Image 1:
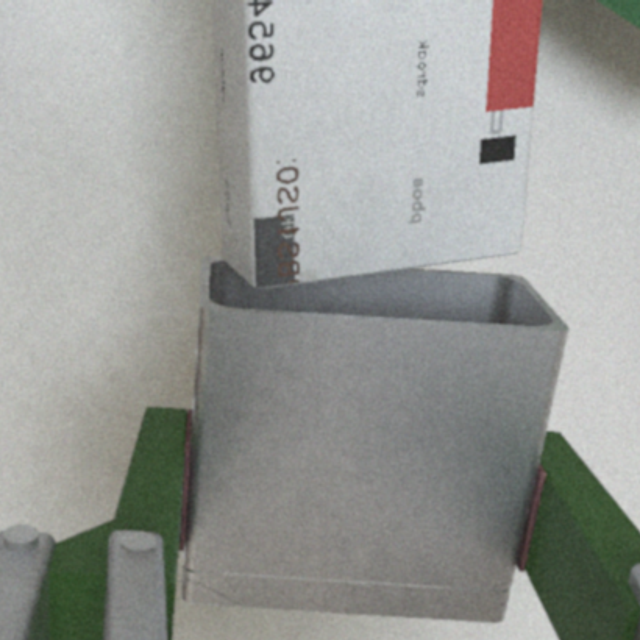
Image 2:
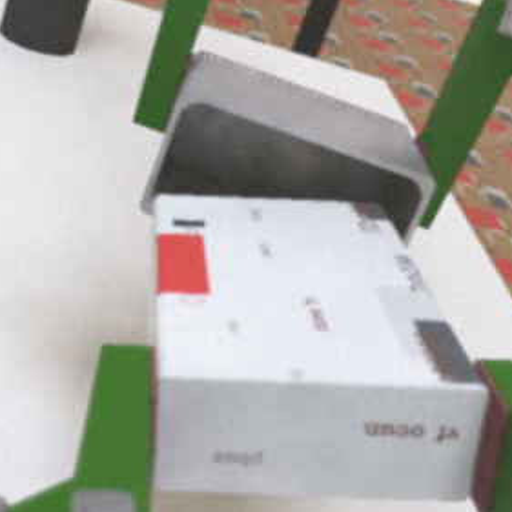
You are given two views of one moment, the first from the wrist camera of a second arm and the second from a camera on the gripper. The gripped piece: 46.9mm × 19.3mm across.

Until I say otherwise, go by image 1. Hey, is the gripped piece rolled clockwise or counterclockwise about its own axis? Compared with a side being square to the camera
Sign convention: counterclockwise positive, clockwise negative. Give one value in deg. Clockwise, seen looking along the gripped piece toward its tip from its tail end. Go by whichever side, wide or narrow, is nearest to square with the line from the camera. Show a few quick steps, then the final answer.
Across its tip, its midline runs from [239, 273] to [492, 239]
Square to the camera, that would run from [233, 256] to [511, 255]
So it's rolled about 25° counterclockwise
Final answer: +25
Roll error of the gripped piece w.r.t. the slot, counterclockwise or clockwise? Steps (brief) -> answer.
Across its tip, its midline runs from [239, 273] to [492, 239]
Matched to the slot, that would run from [232, 262] to [508, 249]
So it's rolled about 17° counterclockwise
Final answer: counterclockwise
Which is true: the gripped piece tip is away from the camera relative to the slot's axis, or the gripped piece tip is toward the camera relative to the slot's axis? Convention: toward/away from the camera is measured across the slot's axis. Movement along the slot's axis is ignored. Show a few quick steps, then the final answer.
Image 1: tip at [369, 256], slot at [372, 290]
Image 2: tip at [264, 242], slot at [284, 196]
Let g be the gap along the axis, d the offset away from image 1's camera, and s the offset to the right in image 1
s ≈ -1.3 mm
In image 1 it looks 5.7 mm out along the axis: 0.95 g + 0.3 d = 5.7
In image 2 it looks 9.5 mm out along the axis: 0.27 g + 0.81 d - 0.52 s = 9.5
Solving: g = 2.9 mm, d = 9.9 mm
Final answer: away
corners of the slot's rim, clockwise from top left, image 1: [210, 258], [516, 276], [560, 328], [208, 306]
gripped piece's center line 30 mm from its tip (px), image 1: [373, 70]
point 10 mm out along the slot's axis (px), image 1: [381, 229]
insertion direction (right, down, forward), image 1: [-0.05, 0.91, 0.41]
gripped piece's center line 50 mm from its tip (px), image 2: [291, 344]
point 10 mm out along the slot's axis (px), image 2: [285, 209]
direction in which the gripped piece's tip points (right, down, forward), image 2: [0.02, -0.40, 0.91]
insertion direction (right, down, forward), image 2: [0.13, -0.37, 0.92]
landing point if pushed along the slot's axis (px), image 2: [264, 238]
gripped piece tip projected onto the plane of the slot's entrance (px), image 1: [367, 271]
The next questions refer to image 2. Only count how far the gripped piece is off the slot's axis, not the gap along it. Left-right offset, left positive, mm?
4.0 mm
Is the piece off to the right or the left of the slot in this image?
The left
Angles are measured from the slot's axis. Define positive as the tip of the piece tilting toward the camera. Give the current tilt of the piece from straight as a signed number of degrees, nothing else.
2
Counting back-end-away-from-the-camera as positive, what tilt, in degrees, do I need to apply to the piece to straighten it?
-2 degrees
